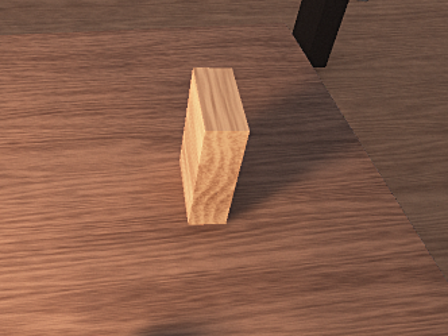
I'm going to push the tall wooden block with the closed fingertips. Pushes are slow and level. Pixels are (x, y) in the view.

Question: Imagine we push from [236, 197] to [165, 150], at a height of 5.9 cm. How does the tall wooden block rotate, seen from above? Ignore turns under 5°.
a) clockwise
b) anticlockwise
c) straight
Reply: a
